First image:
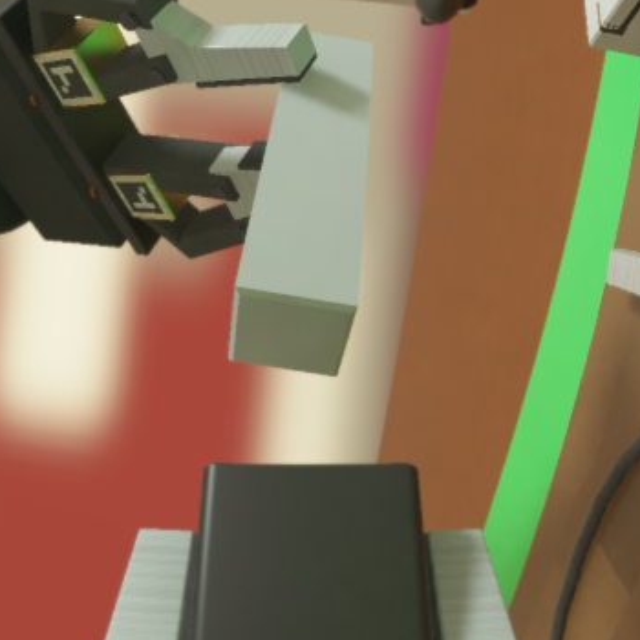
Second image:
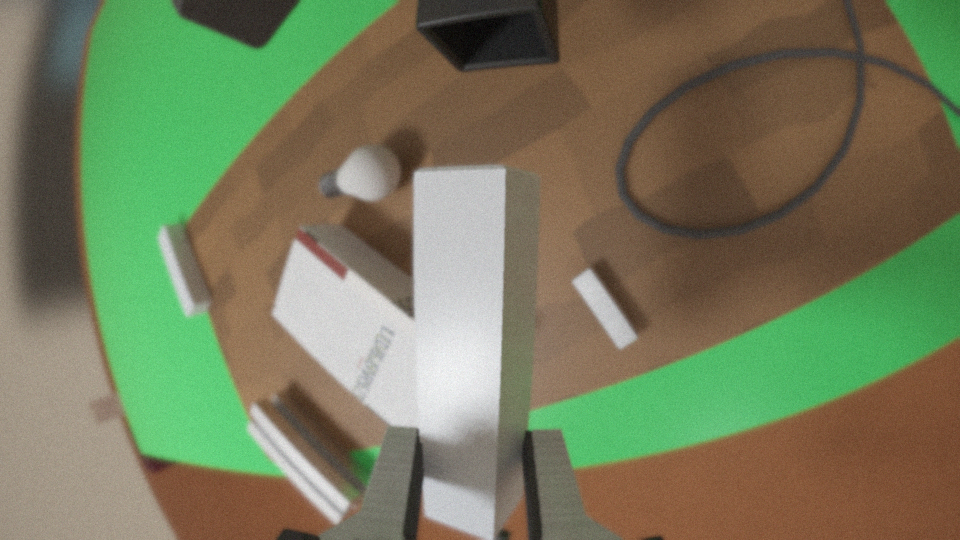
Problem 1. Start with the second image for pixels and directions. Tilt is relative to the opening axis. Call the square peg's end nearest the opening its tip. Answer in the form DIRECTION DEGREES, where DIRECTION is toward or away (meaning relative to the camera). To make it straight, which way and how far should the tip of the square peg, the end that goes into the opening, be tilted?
away 5
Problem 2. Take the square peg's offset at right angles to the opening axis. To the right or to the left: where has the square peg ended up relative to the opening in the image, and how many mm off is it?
To the left, 2.2 mm
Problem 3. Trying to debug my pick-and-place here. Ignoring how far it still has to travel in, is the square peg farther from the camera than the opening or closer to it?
Closer
